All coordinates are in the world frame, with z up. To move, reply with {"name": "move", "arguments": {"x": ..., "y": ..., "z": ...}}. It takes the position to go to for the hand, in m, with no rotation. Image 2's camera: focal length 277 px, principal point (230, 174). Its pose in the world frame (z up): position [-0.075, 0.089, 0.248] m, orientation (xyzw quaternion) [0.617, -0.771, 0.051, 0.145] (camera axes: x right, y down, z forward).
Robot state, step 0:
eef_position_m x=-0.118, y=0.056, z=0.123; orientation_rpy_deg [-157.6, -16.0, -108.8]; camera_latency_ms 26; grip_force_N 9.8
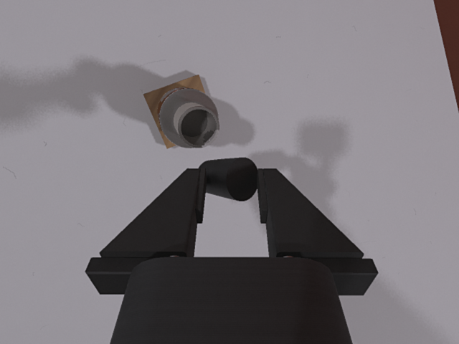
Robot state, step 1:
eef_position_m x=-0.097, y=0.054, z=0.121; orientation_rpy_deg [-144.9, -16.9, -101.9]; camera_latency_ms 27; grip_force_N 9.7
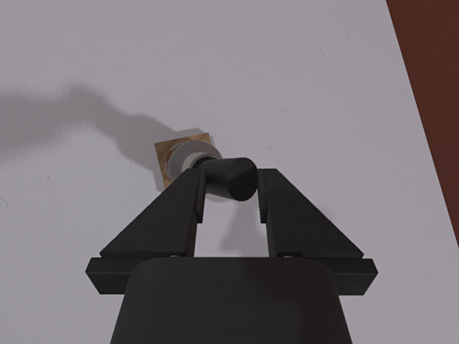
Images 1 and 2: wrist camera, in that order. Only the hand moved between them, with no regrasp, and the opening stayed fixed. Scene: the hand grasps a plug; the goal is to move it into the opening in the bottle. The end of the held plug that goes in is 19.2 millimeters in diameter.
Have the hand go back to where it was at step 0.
{"name": "move", "arguments": {"x": -0.118, "y": 0.056, "z": 0.123}}
